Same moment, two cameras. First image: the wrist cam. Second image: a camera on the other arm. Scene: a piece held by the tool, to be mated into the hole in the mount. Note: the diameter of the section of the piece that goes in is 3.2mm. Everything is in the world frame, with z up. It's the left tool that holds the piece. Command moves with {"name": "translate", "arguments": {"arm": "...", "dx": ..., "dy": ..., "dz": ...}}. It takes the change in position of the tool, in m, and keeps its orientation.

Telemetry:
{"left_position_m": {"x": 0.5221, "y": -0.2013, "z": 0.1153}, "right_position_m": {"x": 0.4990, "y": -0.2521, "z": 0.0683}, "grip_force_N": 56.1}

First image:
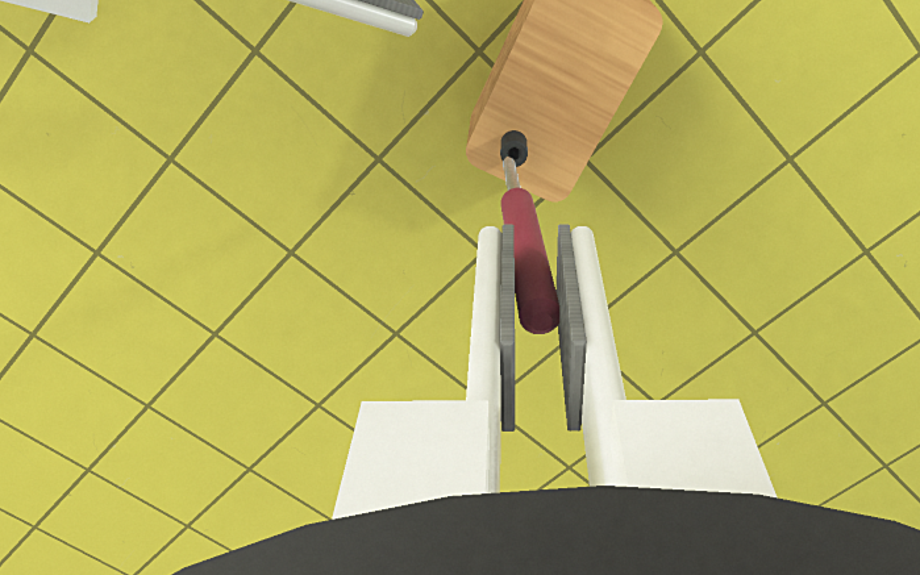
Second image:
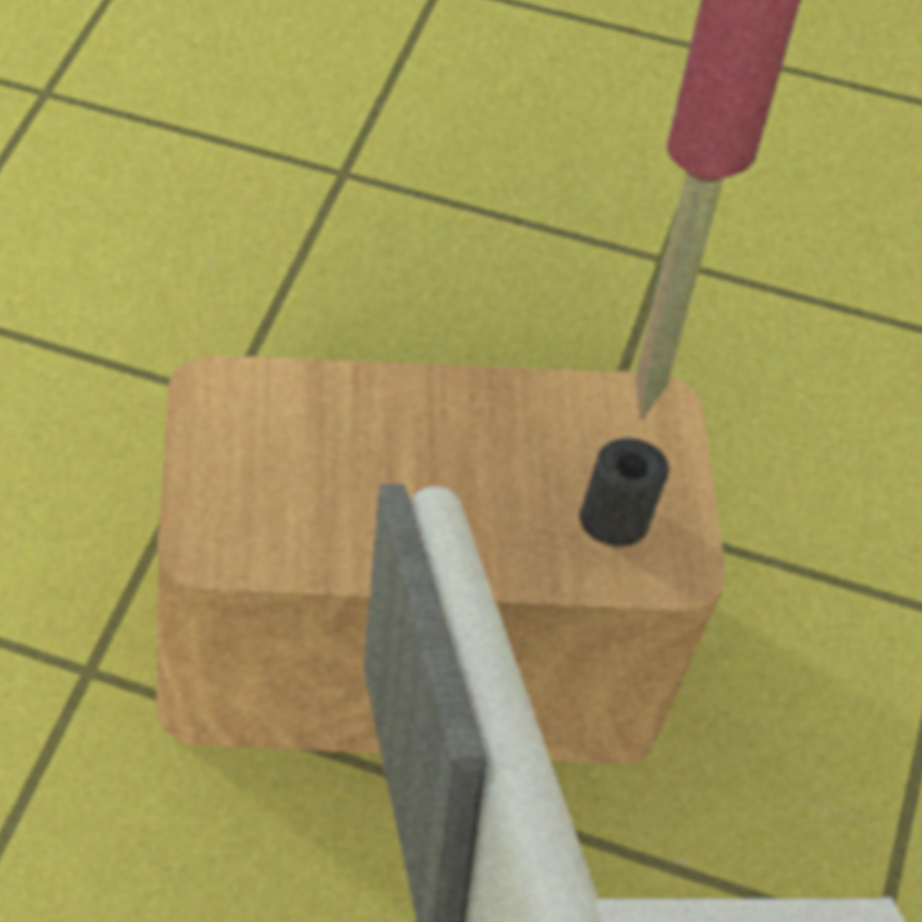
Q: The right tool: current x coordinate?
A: 0.4990 m
